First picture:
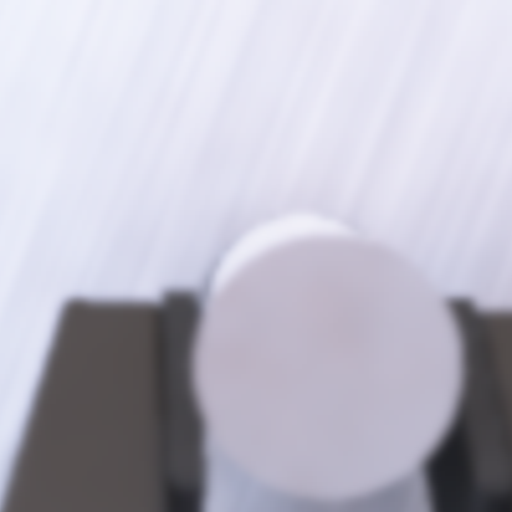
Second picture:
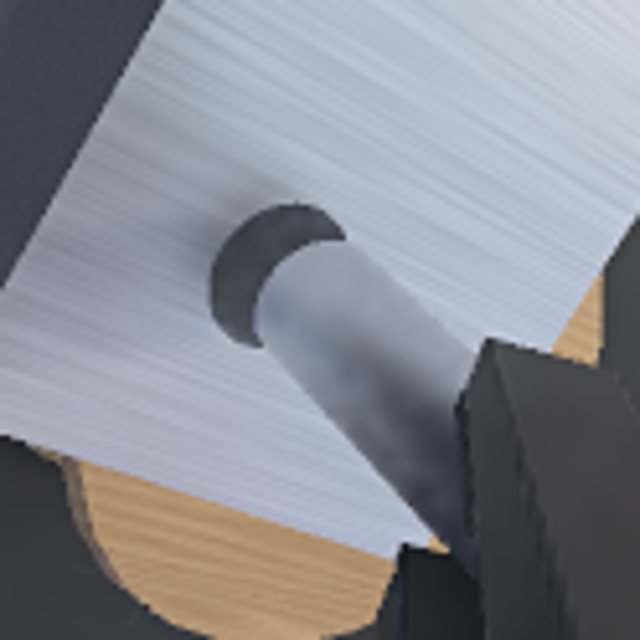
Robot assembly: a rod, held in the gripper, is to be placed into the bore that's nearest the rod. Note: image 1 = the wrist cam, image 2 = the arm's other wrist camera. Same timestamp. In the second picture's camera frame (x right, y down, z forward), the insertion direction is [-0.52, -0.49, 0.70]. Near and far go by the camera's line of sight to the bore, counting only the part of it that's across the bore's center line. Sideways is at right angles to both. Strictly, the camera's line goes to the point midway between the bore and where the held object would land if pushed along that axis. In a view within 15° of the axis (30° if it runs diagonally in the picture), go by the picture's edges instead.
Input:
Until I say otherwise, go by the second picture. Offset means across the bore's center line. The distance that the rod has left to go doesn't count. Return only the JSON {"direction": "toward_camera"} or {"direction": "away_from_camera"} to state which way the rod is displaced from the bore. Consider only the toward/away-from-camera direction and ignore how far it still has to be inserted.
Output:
{"direction": "away_from_camera"}

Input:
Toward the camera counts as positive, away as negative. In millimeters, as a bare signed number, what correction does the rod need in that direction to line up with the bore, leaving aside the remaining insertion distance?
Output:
0.9

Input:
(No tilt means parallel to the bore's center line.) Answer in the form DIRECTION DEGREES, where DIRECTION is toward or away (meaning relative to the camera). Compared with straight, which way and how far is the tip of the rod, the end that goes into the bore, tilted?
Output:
toward 2
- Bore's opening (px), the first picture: (304, 320)
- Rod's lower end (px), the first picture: (303, 309)
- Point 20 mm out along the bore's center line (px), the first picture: (294, 339)
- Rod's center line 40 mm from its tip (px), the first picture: (322, 353)
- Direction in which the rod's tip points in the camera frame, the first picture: [0.01, -0.06, 1.00]
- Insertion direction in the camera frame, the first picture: [0.07, -0.06, 1.00]
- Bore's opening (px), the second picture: (280, 277)
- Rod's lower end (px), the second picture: (318, 302)
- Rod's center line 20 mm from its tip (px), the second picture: (431, 417)
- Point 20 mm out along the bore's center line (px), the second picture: (390, 376)
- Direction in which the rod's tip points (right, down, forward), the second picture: [-0.50, -0.54, 0.68]
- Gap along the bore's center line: 5.4 mm
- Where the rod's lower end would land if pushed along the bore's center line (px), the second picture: (290, 277)
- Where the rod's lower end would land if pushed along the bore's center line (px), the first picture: (305, 305)
